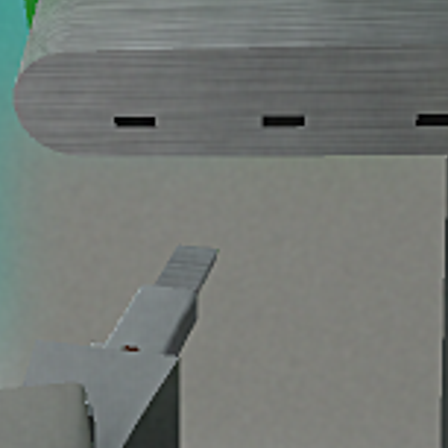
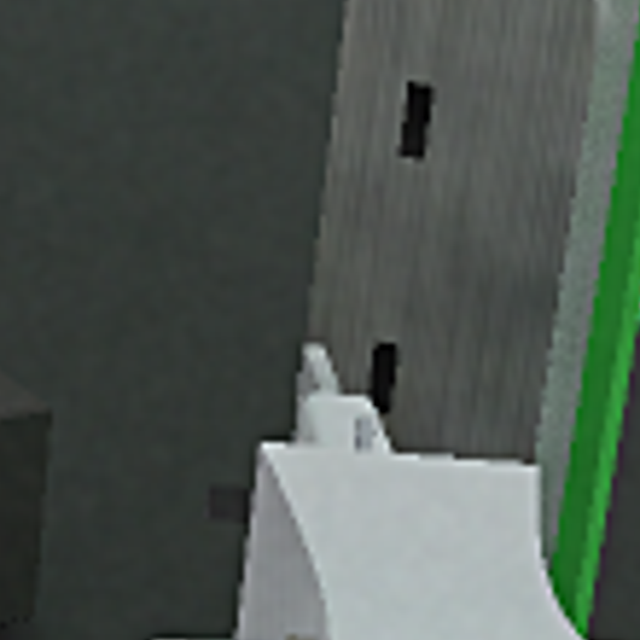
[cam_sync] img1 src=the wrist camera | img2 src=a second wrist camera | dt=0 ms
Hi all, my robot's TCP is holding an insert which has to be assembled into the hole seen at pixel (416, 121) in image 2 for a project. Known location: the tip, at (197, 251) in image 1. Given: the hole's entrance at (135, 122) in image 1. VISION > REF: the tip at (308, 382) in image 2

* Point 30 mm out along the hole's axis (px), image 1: (112, 257)
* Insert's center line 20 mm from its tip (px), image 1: (161, 316)
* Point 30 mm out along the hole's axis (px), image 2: (322, 237)
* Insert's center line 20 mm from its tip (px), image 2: (338, 466)
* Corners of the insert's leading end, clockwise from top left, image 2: (304, 344), (323, 346), (313, 420), (294, 418)
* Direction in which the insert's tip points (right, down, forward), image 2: [-0.15, -0.22, 0.96]
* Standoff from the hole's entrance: 28.5 mm
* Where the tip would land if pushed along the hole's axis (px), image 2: (398, 256)
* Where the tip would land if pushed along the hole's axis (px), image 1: (211, 121)
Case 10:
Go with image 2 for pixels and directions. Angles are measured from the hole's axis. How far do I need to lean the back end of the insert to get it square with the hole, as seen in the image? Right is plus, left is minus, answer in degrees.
-20.3°
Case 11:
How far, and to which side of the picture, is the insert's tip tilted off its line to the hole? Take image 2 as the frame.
20.3° to the left
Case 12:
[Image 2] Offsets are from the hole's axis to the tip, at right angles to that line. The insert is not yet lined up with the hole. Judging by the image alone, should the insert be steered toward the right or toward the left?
Toward the right
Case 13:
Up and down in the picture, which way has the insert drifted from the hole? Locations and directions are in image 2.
Down
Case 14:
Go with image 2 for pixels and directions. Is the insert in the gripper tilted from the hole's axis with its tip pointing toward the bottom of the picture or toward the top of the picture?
Down
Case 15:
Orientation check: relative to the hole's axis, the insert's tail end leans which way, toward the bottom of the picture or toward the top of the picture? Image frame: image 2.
Up
